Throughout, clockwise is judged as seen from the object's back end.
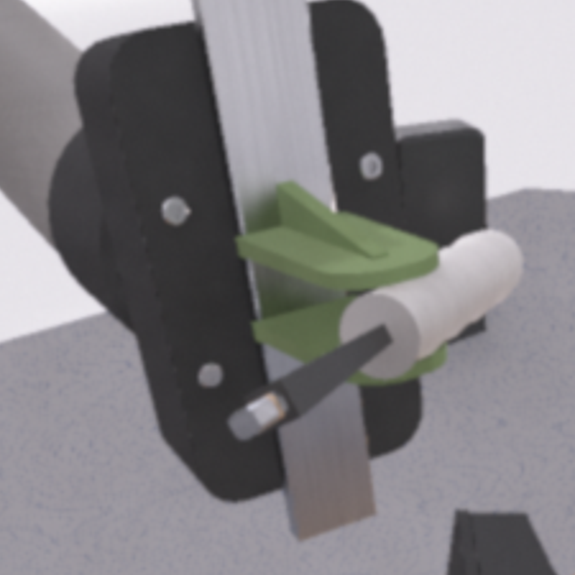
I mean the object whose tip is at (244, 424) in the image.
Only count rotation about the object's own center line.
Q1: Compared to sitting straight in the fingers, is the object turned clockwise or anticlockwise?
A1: clockwise
